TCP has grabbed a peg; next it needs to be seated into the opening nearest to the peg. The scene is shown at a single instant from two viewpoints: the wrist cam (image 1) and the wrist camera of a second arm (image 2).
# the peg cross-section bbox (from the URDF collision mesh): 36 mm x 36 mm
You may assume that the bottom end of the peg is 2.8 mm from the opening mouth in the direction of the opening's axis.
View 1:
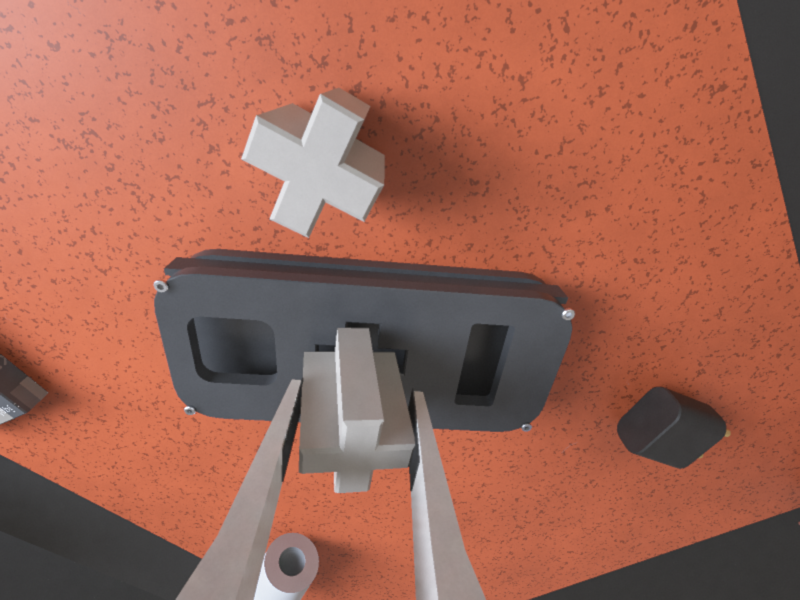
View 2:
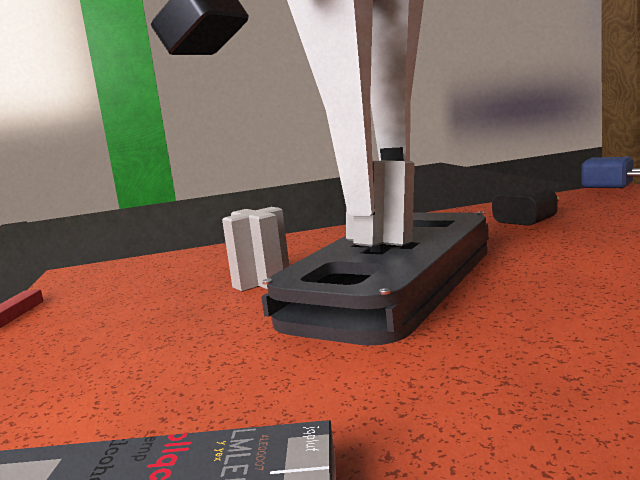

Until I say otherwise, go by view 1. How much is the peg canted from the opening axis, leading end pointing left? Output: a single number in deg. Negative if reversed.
+8
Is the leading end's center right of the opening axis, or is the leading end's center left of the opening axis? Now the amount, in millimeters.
5 mm left
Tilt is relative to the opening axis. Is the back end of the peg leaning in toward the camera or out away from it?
away
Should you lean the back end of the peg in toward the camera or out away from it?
toward
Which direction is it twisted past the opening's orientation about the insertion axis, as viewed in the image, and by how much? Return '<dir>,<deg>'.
clockwise,3
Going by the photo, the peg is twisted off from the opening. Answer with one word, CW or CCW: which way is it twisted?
CW
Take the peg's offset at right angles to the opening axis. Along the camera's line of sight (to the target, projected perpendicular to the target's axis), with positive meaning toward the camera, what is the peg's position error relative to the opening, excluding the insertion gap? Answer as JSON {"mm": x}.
{"mm": 1}
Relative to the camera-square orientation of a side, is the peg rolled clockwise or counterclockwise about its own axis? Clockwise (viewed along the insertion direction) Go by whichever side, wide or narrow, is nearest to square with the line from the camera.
Clockwise
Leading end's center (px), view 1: (348, 361)
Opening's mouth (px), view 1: (361, 360)
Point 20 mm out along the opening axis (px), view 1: (358, 394)
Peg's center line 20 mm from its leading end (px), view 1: (352, 398)
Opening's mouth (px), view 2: (384, 244)
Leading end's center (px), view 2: (378, 242)
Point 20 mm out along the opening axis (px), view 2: (381, 210)
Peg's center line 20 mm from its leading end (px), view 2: (379, 206)
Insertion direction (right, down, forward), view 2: [0.11, 0.97, 0.21]
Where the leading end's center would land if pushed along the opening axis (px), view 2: (378, 246)
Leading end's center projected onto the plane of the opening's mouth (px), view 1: (349, 356)
